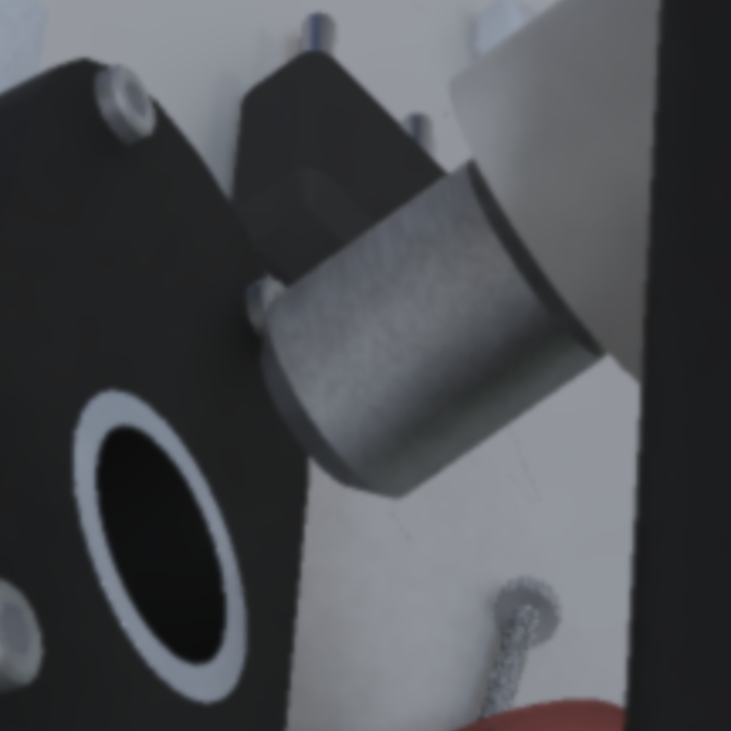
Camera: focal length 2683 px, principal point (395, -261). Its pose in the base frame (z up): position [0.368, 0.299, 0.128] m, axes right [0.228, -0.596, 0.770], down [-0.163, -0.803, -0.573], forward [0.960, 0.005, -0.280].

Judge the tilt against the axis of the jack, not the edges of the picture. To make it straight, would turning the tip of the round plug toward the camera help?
No
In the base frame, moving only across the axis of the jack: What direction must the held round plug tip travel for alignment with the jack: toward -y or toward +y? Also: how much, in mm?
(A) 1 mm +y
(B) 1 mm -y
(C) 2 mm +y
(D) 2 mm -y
D
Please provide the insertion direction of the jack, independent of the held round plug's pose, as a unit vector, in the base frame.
[-0.05, 0.16, -0.98]
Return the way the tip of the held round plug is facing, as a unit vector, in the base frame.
[-0.15, 0.00, -0.99]
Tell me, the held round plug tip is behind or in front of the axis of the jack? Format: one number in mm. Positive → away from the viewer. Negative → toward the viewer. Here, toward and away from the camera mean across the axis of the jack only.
0
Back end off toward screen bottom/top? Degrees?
Toward screen top, 11°
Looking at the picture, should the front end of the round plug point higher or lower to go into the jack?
higher
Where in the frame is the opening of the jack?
(162, 543)
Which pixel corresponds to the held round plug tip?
(310, 416)
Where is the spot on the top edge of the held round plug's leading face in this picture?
(267, 346)
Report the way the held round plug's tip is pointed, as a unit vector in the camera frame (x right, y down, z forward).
[-0.80, 0.59, 0.13]
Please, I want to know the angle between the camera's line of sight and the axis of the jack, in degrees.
66 degrees
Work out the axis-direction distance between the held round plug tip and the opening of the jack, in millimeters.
9 mm
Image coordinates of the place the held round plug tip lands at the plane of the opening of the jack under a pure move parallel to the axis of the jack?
(143, 491)
